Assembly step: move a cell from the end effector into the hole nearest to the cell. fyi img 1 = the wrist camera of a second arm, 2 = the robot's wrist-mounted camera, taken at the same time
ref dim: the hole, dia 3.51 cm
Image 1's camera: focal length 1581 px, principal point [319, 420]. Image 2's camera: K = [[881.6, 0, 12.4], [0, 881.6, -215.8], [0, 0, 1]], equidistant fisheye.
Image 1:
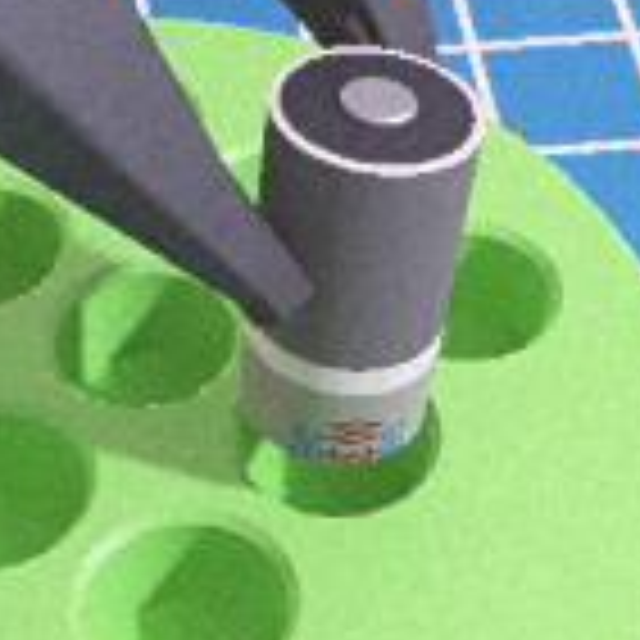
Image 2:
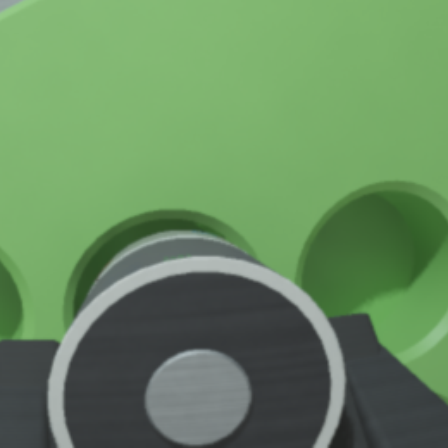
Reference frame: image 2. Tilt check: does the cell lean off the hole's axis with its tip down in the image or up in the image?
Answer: Down
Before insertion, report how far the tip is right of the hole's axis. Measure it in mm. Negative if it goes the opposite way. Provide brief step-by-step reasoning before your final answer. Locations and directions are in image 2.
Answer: Tip at [179, 319], hole at [167, 308]
Gap along the axis ≈ 9.8 mm
Pushed straight in, it lands at [169, 310]
Its miss has a component of 1.8 px right
Scale that way ≈ 5.32 px/mm
Offset = 1.8 / 5.32 = 0.3 mm
Answer: 0.3
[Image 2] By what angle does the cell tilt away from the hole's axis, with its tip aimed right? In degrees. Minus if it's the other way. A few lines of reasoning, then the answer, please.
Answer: Tip at [179, 319]
50 mm back along its center line: [193, 376]
If it were straight, that would be at [252, 385]
The difference has a component of 58.5 px left
At about 8.04 px/mm, that's 58.5 / 8.04 = 7.3 mm
Its tail end leans asin(7.3 / 50) = 8° that way, so its tip points right
Answer: 8
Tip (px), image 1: [331, 397]
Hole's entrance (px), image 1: [334, 432]
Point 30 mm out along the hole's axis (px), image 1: [334, 318]
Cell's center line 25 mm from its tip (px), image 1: [348, 289]
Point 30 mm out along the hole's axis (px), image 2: [200, 338]
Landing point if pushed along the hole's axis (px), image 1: [331, 432]
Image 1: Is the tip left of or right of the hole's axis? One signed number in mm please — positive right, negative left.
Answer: -0.5
